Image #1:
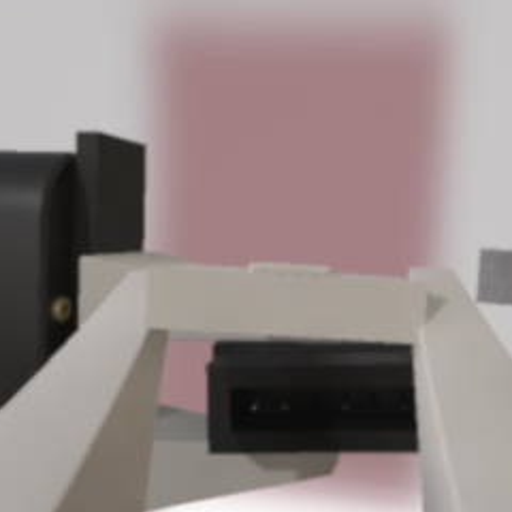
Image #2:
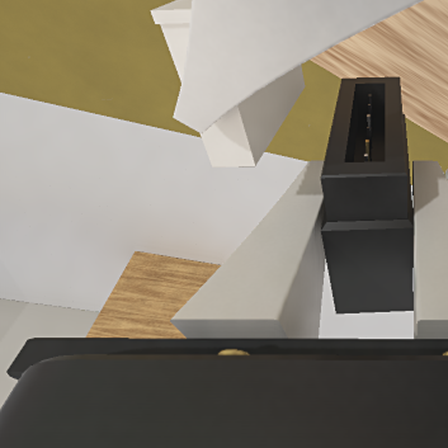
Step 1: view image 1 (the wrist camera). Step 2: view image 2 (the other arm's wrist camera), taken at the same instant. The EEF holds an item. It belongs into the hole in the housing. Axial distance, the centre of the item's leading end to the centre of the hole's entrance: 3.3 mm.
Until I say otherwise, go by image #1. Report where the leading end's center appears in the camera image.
x=293, y=293
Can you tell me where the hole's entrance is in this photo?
x=329, y=409
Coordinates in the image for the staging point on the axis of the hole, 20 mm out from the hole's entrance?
x=327, y=441
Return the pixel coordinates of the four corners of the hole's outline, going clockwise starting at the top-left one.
x=229, y=387, x=430, y=386, x=430, y=430, x=230, y=432
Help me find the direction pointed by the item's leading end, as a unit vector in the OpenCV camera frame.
[-0.05, 0.00, 1.00]
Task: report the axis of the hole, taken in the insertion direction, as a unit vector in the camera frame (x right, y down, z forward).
[0.01, -0.04, 1.00]
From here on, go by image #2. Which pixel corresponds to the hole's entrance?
x=367, y=116
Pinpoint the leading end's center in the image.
x=267, y=120
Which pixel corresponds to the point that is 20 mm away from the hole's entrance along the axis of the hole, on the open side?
x=362, y=39
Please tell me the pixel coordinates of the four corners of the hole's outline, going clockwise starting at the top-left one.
x=355, y=83, x=385, y=82, x=385, y=161, x=344, y=162
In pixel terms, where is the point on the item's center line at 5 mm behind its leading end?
x=262, y=101
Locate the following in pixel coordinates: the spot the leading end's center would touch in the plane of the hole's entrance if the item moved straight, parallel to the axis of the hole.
x=270, y=132
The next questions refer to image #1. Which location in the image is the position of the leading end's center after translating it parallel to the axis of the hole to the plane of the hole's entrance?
x=294, y=291
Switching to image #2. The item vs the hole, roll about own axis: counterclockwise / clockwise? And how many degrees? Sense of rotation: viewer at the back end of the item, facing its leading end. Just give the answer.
clockwise, 4.2°
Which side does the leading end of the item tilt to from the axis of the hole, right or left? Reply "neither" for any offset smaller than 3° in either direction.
neither
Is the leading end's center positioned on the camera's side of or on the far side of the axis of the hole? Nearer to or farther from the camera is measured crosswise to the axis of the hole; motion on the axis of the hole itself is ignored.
camera's side
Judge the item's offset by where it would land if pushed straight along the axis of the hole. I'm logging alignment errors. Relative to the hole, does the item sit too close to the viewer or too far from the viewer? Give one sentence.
It sits too close to the viewer.
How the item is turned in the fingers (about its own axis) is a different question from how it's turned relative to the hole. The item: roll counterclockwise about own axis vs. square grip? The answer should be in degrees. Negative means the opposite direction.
-4.1
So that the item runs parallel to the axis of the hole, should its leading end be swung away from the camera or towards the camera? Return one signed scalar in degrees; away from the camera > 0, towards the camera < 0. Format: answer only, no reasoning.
+3.3
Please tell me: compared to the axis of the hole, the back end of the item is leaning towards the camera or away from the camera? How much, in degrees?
away, 3.3°
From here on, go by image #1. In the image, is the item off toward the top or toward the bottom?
Top
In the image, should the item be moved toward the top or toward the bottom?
Bottom
